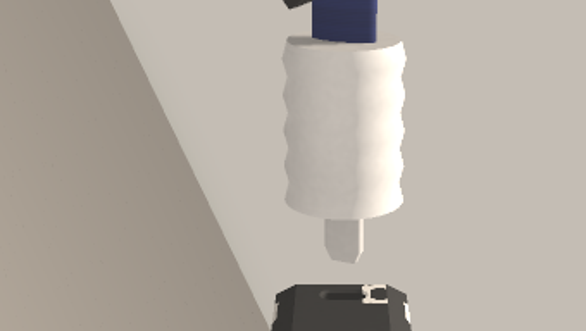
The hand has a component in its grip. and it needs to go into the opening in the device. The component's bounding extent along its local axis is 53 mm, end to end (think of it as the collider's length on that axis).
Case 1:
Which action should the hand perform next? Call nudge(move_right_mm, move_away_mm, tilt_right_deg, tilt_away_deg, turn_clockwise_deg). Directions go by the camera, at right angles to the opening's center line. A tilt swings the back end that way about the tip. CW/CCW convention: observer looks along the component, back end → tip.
nudge(0.0, 1.3, 0, 0, -25)
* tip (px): (343, 260)
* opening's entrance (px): (343, 294)
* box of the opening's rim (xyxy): [322, 290, 365, 298]
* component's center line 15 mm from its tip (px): (343, 118)
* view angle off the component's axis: 65.3 degrees
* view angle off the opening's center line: 63.3 degrees
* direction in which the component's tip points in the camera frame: [0.00, 0.95, 0.32]
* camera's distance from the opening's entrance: 10.2 cm
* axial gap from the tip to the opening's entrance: 4.5 mm
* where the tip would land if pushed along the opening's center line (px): (343, 300)
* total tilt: 0.0 degrees
